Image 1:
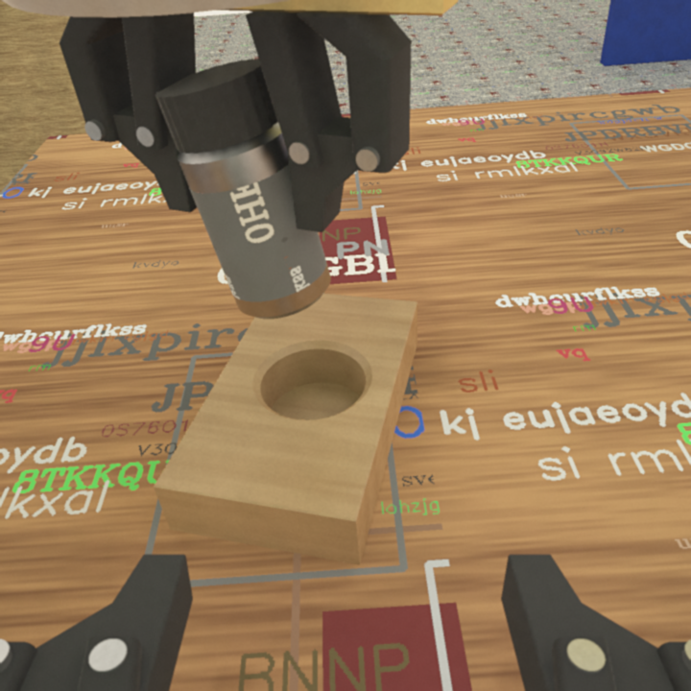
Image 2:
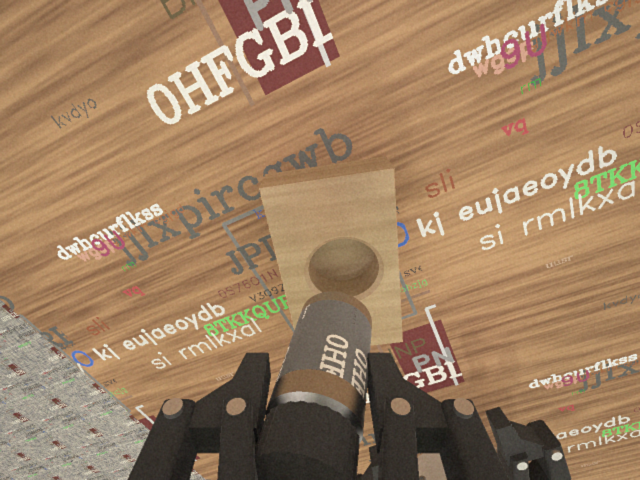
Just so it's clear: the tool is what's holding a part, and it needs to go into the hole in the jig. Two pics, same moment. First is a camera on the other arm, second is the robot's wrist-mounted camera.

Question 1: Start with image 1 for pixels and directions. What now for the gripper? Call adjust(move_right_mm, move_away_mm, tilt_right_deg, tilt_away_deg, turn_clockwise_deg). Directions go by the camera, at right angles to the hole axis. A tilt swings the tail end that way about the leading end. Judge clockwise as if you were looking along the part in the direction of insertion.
adjust(4.1, -1.7, 10, -5, 0)
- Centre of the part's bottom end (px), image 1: (285, 295)
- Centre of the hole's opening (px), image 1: (312, 377)
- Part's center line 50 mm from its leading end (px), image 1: (219, 105)
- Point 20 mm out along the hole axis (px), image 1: (305, 321)
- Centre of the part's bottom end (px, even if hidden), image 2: (336, 316)
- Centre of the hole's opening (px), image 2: (343, 272)
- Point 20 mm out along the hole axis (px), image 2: (347, 301)
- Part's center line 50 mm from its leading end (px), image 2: (306, 457)
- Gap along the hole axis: 28 mm
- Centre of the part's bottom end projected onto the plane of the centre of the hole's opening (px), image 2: (333, 273)
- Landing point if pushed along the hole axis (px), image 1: (297, 375)
